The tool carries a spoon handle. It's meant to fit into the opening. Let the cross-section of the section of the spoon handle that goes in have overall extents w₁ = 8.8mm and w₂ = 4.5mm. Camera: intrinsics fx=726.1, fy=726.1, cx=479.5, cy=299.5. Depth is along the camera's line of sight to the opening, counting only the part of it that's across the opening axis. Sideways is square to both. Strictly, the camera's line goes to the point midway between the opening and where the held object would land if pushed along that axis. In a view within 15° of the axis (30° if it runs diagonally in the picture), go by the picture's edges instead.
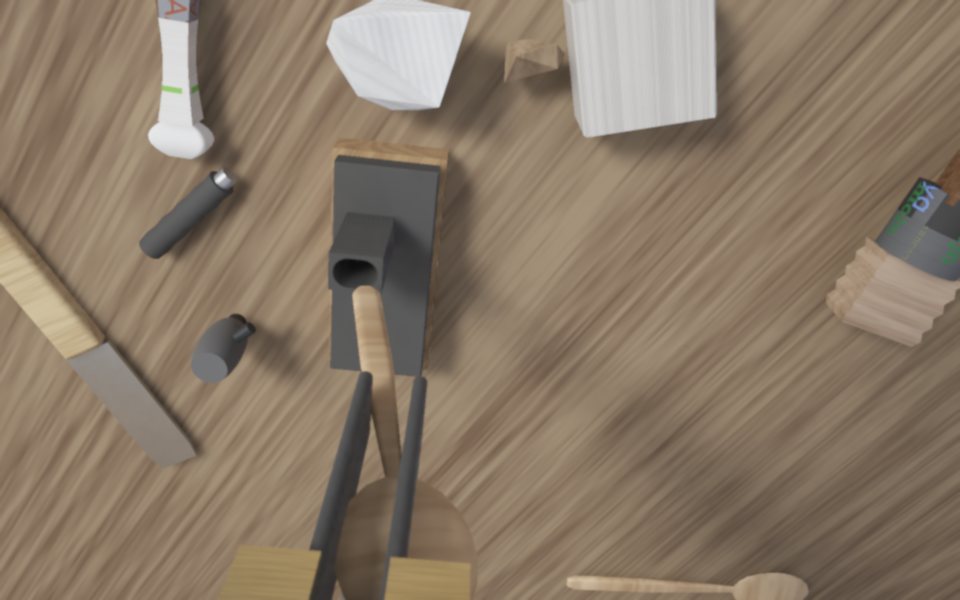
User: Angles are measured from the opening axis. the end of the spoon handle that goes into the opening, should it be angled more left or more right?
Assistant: right
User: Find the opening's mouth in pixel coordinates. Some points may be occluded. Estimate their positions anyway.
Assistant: (355, 273)
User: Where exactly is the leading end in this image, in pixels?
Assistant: (365, 289)
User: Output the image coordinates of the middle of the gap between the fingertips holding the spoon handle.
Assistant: (391, 405)
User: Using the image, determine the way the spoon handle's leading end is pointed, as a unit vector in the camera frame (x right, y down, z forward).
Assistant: [-0.21, -0.46, 0.86]
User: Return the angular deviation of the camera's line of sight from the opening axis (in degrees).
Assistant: 28 degrees
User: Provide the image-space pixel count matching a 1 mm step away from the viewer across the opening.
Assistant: 2.6
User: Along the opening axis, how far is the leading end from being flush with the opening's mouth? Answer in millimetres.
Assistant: 8 mm
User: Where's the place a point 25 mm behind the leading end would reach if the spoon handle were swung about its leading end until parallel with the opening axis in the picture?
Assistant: (353, 328)
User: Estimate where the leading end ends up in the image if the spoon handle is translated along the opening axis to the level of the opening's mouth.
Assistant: (369, 278)
